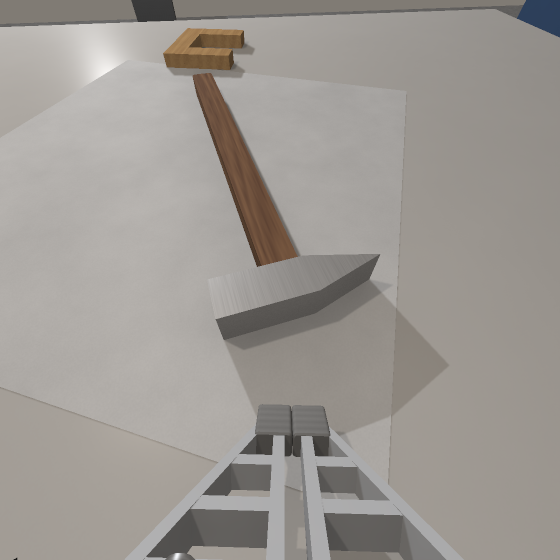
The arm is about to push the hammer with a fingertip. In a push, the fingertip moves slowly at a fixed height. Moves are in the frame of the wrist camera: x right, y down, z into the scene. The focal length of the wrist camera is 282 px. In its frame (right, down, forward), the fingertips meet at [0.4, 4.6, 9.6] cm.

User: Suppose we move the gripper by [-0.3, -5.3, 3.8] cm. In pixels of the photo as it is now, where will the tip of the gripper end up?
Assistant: [281, 265]

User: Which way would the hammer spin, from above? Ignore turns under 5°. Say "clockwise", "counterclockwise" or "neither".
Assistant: neither

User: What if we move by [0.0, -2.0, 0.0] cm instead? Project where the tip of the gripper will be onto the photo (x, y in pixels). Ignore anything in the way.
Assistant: [291, 355]

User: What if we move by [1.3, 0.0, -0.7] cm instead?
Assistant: [331, 425]
